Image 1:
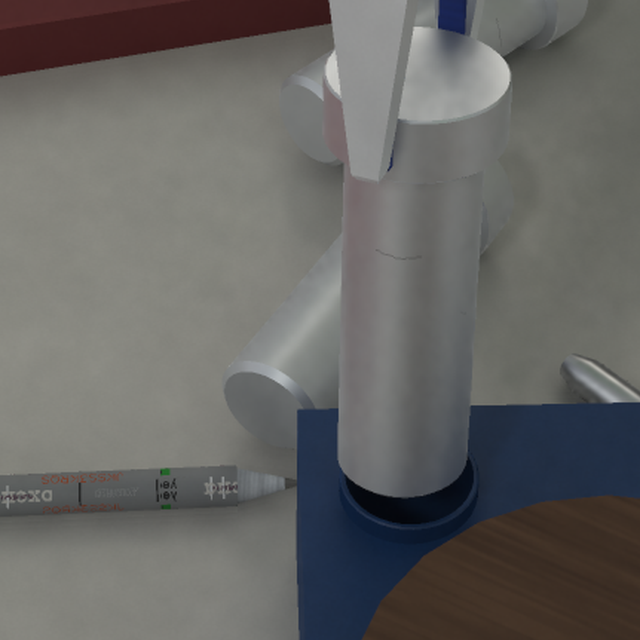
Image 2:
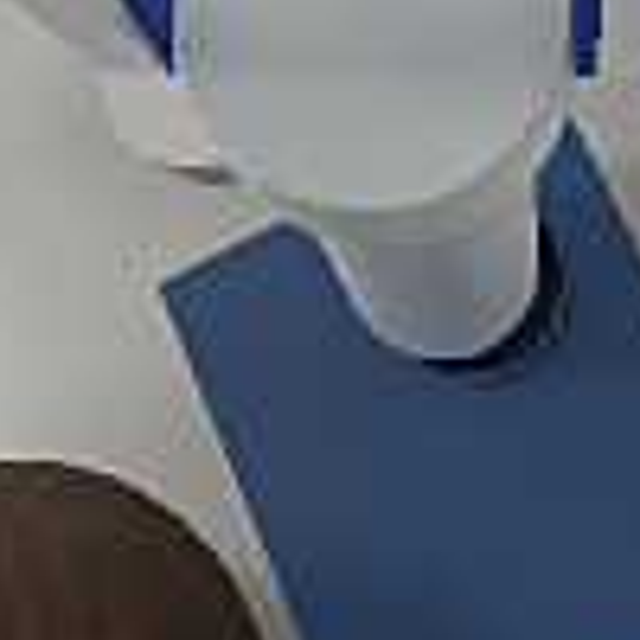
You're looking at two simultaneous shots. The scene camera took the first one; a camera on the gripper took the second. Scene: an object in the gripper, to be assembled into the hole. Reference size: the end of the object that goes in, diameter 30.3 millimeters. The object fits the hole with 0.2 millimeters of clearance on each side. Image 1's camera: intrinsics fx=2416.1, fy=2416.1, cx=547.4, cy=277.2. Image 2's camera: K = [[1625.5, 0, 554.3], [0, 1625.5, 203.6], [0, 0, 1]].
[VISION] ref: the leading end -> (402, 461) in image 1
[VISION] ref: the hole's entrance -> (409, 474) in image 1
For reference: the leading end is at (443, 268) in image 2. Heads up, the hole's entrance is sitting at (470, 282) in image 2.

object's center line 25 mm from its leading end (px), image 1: (405, 376)
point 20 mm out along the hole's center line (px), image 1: (412, 417)
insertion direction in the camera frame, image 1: [-0.08, 0.71, 0.70]
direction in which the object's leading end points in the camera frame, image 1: [-0.07, 0.82, 0.57]
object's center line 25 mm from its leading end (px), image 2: (432, 227)
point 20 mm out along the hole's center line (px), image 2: (443, 260)
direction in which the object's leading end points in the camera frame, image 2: [0.00, 0.27, 0.96]
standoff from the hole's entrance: 7.2 mm
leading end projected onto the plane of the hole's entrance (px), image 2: (453, 276)
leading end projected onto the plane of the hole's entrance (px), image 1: (400, 481)
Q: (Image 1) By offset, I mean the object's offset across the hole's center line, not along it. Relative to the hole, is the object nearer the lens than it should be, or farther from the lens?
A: Nearer
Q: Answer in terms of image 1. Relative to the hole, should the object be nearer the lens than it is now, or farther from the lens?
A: Farther
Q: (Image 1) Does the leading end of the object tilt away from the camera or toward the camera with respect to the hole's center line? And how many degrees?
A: toward, 9.5°
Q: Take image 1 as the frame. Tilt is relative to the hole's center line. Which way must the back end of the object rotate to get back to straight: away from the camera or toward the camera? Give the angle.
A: Toward the camera, 9.5°
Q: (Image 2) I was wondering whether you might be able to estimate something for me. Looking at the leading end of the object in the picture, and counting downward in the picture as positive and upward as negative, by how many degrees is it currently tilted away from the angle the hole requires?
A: +3.7°
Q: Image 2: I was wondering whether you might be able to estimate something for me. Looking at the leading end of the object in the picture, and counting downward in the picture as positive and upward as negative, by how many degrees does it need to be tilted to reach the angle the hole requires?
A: -3.7°
